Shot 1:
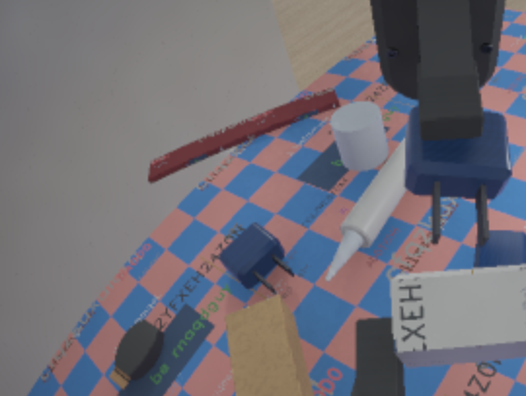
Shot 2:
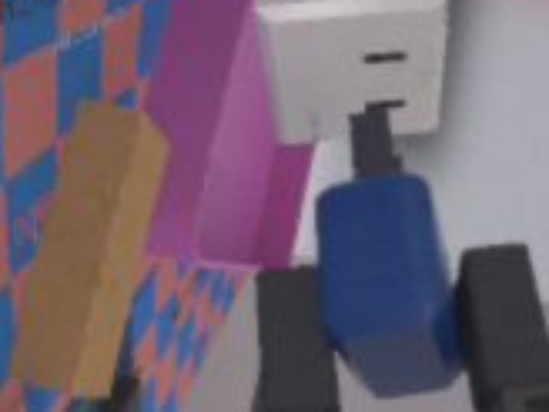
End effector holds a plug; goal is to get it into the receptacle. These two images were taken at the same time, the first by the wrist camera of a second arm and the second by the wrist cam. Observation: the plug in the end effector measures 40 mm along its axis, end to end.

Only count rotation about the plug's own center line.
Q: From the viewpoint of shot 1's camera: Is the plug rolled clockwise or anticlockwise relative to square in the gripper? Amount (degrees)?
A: Clockwise, 11 degrees
